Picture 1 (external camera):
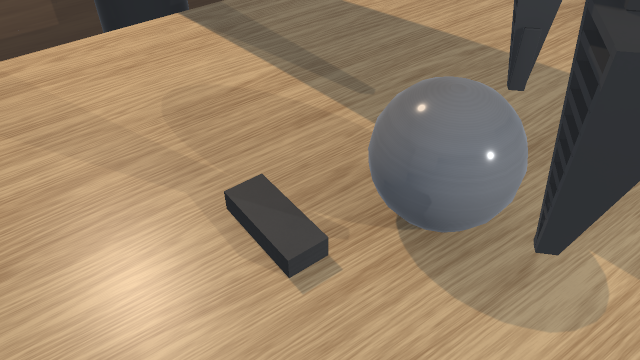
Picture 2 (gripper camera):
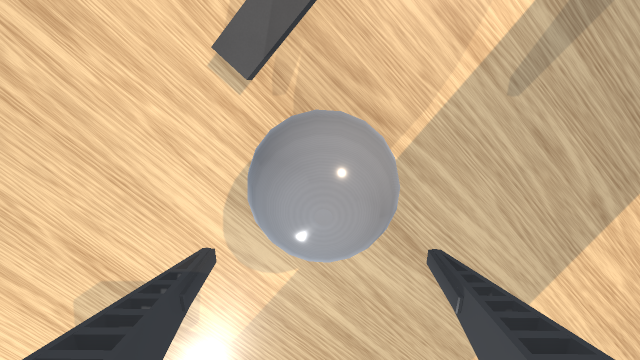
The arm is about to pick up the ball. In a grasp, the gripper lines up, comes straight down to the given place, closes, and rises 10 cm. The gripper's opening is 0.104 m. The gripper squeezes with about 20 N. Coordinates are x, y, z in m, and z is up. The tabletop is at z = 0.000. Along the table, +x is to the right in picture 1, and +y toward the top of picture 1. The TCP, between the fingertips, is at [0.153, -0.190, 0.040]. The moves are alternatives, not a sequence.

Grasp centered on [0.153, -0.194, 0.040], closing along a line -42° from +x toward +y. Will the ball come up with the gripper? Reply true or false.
false

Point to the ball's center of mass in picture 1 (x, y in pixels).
[445, 154]

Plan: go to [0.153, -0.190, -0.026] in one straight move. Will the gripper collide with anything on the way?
Yes.

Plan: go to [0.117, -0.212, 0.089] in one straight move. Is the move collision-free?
Yes
